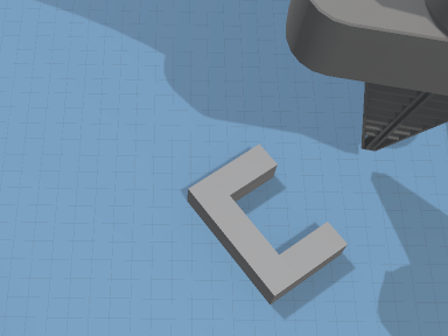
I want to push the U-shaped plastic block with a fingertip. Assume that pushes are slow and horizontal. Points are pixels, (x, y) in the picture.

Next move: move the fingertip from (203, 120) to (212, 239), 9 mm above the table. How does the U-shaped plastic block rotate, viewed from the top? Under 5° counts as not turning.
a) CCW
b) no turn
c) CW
a
